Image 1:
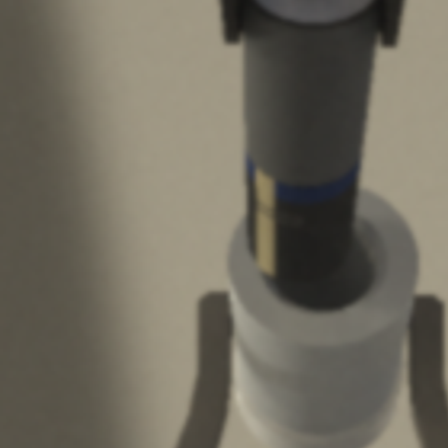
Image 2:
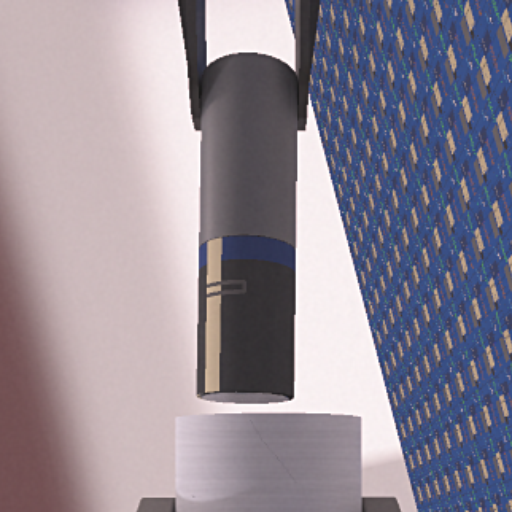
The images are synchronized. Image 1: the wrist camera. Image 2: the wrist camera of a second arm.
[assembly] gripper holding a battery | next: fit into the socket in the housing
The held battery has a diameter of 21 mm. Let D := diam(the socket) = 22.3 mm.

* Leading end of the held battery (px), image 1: (299, 238)
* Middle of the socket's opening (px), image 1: (323, 259)
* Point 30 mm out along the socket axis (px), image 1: (328, 174)
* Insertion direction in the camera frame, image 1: [-0.10, 0.40, 0.91]
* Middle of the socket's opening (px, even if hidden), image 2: (268, 418)
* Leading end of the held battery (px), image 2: (245, 398)
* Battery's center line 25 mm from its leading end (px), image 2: (247, 283)
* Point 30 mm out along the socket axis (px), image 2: (267, 276)
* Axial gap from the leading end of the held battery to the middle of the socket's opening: 4.3 mm
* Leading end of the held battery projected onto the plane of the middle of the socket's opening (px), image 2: (245, 419)
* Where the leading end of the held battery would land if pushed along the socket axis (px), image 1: (299, 249)
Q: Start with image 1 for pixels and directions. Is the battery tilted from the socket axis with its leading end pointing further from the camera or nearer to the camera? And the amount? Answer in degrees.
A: 2.1° nearer
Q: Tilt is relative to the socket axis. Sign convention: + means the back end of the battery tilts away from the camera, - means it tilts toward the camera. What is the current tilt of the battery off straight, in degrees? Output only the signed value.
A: +2.1
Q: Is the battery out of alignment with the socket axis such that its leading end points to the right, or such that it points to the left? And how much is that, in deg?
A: 1.0° left
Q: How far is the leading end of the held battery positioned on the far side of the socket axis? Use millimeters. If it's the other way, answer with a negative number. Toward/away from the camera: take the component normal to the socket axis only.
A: 2.0
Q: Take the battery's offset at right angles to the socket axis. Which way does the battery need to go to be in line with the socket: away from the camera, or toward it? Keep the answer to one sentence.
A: It needs to go toward the camera.
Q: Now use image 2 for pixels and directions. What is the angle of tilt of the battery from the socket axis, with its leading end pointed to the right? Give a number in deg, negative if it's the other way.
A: -1.0
